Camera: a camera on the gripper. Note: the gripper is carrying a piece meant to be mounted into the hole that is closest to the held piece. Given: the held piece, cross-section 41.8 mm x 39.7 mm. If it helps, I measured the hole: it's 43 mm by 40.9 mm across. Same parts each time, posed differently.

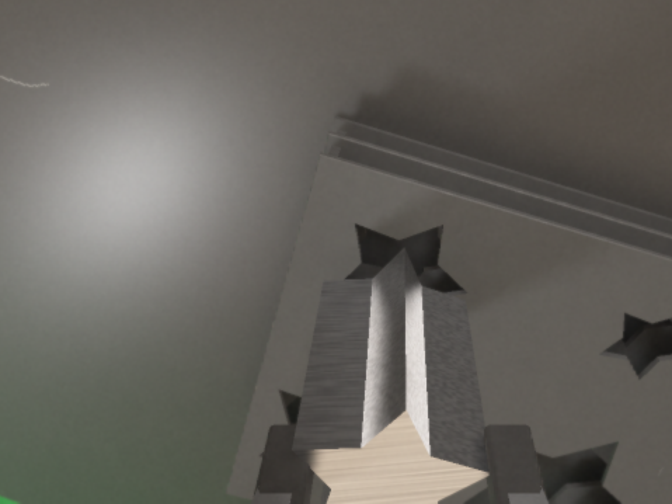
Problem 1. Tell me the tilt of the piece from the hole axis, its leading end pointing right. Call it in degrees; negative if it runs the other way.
-3
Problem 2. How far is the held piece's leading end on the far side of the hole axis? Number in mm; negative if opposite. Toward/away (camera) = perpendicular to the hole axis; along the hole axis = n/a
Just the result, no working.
3.4
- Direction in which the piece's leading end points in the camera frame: [0.00, -0.44, 0.90]
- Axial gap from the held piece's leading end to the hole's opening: 12.6 mm

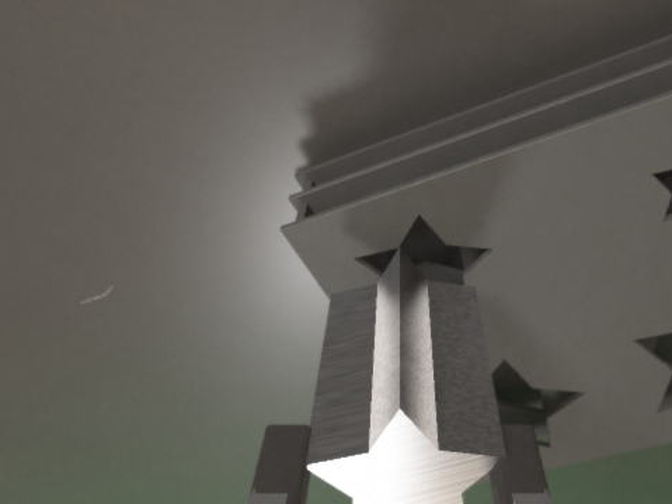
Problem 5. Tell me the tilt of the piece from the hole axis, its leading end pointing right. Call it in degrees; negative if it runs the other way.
-1
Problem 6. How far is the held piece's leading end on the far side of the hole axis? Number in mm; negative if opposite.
1.8
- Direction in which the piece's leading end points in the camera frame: [0.00, -0.44, 0.90]
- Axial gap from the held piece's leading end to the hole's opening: 14.0 mm

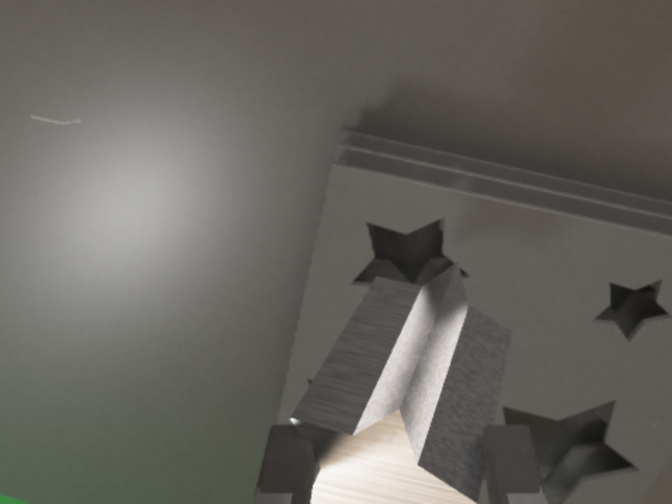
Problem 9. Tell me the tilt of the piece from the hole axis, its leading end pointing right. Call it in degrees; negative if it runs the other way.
17
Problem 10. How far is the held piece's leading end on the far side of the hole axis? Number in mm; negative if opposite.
-4.4
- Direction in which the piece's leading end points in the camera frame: [0.29, -0.37, 0.88]
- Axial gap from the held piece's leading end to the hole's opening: 35.2 mm

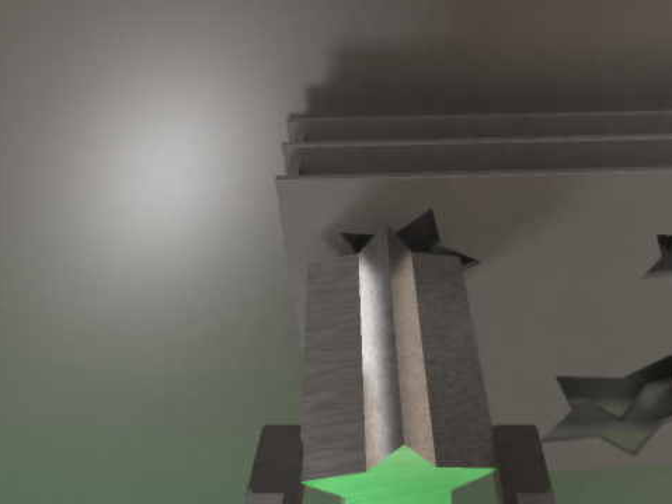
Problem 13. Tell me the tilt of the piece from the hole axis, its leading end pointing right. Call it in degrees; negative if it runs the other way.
-2
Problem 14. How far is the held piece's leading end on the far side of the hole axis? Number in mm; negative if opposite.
-0.9
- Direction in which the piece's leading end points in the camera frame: [-0.08, -0.68, 0.73]
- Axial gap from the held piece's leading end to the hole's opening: 4.2 mm

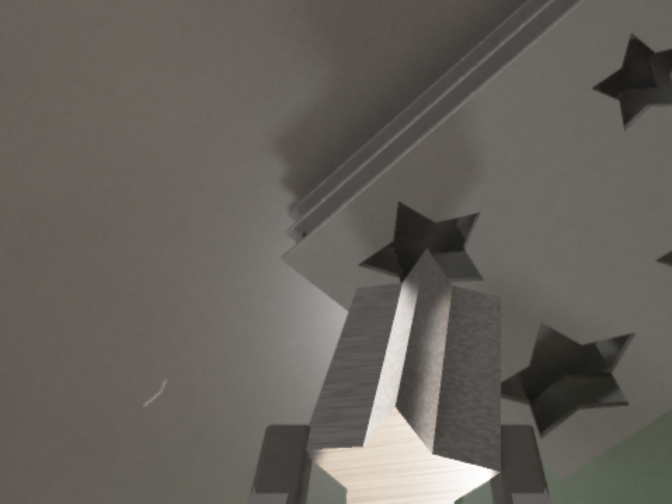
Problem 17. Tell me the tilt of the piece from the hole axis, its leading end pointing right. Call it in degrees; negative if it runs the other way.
14
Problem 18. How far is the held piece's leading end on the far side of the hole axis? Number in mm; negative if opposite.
4.4
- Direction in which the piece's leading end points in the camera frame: [0.15, -0.43, 0.89]
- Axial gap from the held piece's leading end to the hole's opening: 21.3 mm

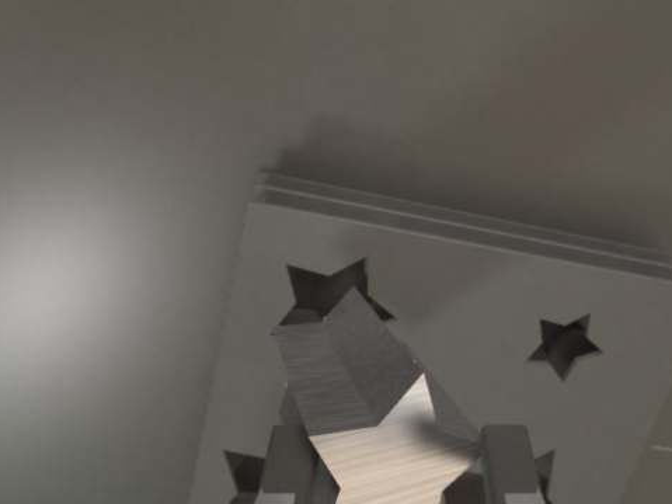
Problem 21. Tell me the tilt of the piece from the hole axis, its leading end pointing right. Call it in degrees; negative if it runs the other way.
-12
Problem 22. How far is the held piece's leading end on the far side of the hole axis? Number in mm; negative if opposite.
2.5
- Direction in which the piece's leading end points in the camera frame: [-0.33, -0.13, 0.93]
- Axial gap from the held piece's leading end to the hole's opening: 22.2 mm

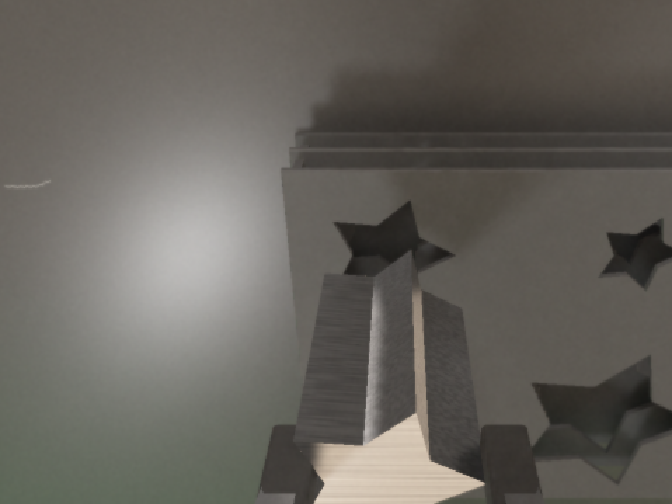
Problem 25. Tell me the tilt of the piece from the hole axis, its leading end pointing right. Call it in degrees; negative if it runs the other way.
0
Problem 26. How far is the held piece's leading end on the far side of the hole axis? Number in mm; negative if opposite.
0.0
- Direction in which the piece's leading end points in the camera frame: [0.00, -0.44, 0.90]
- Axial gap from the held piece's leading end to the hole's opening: 27.2 mm
